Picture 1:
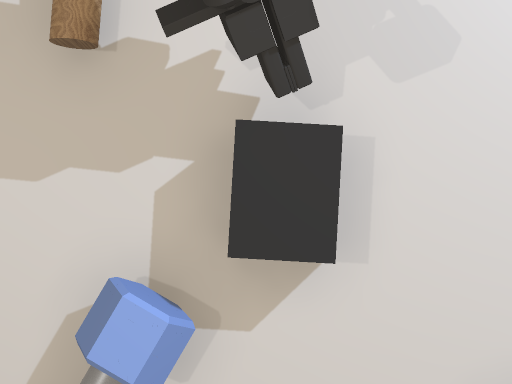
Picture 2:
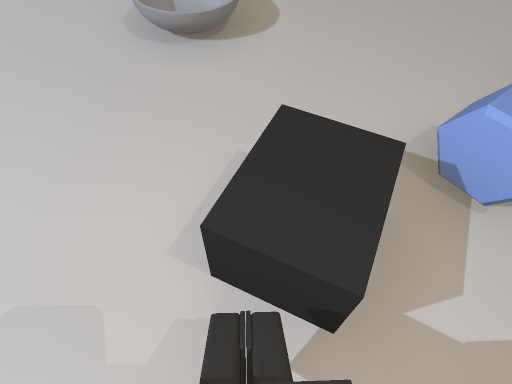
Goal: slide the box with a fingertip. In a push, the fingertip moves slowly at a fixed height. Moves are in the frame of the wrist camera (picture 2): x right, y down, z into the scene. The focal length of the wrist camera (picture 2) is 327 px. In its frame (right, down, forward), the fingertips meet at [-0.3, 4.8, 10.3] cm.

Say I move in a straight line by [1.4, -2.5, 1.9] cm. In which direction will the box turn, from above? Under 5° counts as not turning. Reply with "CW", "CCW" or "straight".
straight

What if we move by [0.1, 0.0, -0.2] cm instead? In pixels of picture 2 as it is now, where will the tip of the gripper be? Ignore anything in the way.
[248, 348]

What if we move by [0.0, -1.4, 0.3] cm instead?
[246, 296]
